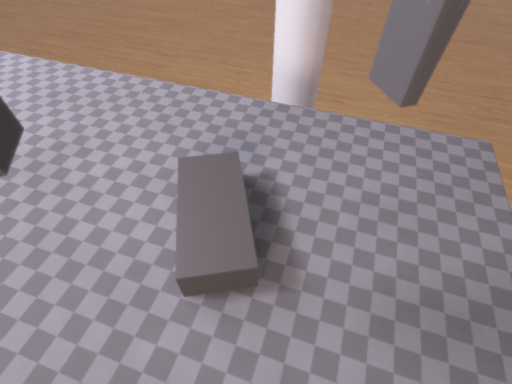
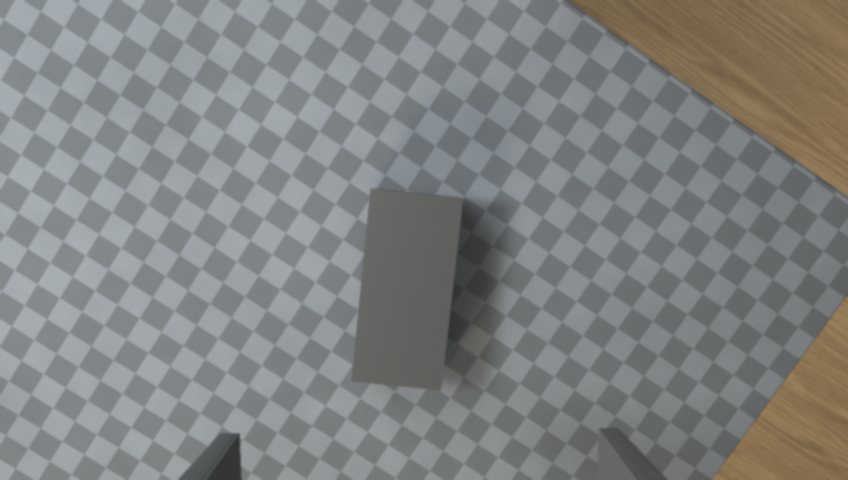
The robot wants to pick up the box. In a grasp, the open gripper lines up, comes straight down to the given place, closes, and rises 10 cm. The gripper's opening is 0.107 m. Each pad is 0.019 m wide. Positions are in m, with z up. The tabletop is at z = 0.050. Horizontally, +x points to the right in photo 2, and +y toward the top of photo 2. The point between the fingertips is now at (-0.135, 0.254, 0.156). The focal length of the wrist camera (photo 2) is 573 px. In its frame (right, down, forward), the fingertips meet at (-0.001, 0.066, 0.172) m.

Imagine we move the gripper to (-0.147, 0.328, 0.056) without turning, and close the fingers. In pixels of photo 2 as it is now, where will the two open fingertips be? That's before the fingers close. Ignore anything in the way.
(278, 205) and (510, 203)

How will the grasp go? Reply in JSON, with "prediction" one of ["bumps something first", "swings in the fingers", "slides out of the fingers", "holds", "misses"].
{"prediction": "holds"}
